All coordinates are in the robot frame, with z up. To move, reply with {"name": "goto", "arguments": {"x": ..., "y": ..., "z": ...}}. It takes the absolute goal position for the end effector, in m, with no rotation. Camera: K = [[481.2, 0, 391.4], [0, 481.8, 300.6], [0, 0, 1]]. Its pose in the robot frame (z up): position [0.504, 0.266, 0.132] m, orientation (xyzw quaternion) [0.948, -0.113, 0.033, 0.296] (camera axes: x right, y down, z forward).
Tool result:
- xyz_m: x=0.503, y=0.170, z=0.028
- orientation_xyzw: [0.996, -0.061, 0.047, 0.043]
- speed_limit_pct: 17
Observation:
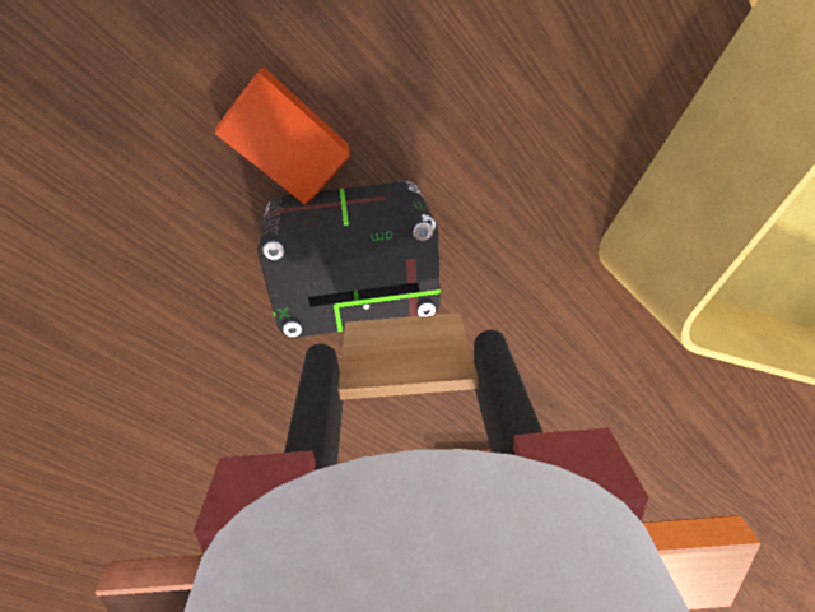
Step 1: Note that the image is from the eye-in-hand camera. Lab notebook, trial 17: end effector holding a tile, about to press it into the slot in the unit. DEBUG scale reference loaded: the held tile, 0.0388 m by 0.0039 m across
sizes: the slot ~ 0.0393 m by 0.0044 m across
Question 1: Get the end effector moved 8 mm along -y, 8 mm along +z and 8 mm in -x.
{"name": "goto", "arguments": {"x": 0.495, "y": 0.162, "z": 0.036}}
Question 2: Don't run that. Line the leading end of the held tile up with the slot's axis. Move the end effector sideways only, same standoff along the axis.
{"name": "goto", "arguments": {"x": 0.492, "y": 0.177, "z": 0.028}}
